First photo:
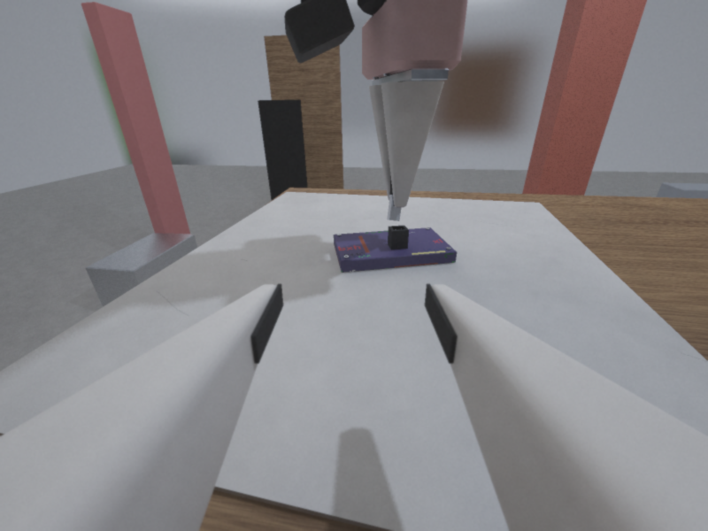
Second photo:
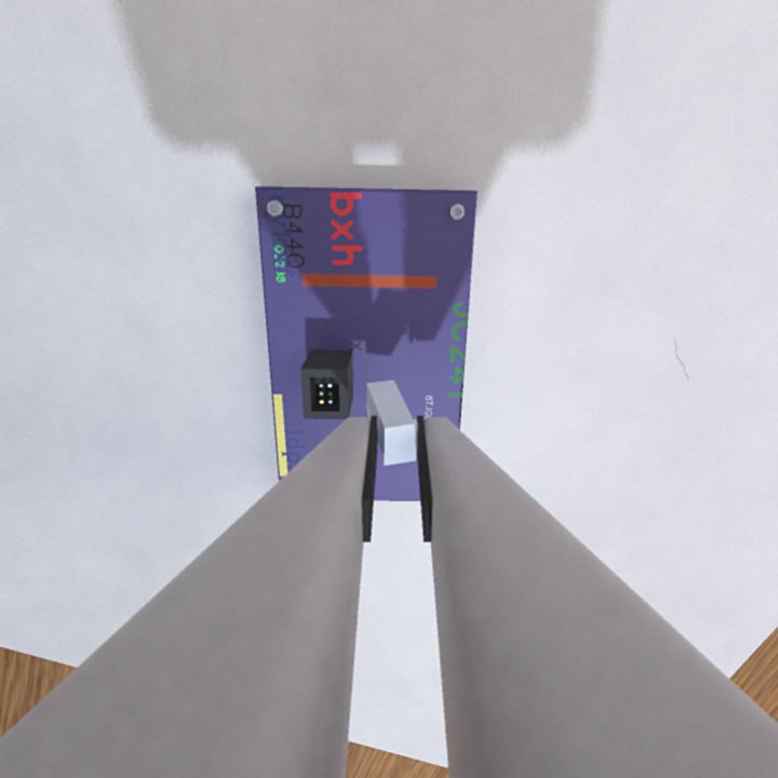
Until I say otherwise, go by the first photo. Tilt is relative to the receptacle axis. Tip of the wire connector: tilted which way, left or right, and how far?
5° to the left
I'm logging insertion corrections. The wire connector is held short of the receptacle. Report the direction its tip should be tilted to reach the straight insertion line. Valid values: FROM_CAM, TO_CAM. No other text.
FROM_CAM
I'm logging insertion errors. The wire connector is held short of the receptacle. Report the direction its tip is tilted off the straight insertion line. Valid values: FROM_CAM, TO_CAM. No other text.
TO_CAM
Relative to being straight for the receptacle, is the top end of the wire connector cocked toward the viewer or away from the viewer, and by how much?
Away from the viewer, 17°
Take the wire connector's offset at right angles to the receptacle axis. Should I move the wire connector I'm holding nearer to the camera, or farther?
I should move it nearer.
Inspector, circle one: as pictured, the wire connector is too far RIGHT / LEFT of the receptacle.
Left
